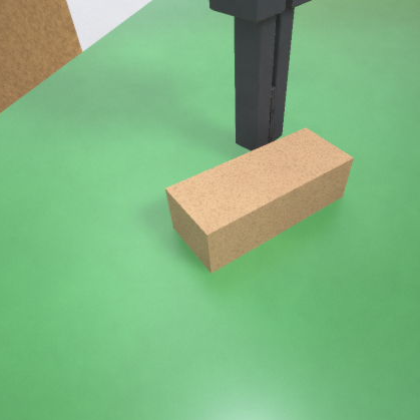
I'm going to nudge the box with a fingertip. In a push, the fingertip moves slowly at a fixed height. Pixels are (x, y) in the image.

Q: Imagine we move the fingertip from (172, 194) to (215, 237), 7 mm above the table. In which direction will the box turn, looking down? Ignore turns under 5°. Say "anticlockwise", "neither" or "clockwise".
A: anticlockwise
